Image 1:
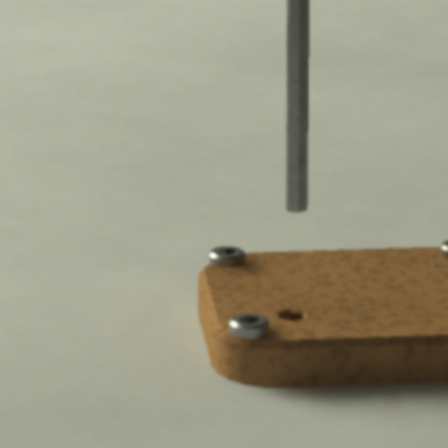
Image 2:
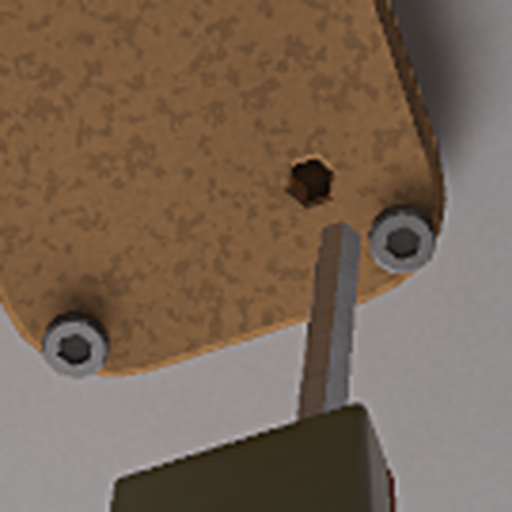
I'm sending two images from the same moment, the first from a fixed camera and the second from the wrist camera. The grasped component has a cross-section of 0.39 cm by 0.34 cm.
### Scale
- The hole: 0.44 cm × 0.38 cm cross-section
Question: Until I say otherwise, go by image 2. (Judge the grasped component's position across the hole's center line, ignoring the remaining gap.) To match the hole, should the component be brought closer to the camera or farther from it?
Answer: Farther
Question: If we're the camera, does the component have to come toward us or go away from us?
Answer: away from us
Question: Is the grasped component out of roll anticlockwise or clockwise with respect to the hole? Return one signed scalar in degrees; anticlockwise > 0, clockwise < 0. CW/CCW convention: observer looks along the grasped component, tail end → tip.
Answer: 0
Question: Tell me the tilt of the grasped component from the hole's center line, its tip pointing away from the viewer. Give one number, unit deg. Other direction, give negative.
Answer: -1
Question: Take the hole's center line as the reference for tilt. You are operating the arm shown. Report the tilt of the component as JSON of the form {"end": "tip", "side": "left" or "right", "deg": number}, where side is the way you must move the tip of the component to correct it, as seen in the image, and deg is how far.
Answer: {"end": "tip", "side": "left", "deg": 3}
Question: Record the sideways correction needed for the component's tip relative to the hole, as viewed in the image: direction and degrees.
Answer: Left, 3°
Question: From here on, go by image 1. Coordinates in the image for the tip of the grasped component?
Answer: [296, 210]
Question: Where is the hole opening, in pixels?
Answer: [292, 315]
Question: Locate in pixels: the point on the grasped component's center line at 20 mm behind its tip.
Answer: [297, 84]
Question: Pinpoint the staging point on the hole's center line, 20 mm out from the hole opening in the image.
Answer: [294, 196]
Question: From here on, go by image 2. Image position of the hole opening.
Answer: [311, 181]
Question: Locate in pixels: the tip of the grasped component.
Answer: [339, 241]
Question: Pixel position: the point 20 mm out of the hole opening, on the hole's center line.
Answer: [313, 255]
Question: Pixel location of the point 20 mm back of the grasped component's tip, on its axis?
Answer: [329, 334]
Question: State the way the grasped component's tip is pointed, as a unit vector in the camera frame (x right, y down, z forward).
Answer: [0.01, -0.45, 0.89]
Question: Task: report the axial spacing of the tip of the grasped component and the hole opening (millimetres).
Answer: 19
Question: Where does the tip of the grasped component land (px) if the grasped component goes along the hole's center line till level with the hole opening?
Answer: [335, 173]
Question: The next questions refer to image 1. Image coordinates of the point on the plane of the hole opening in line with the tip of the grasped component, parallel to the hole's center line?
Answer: [293, 320]
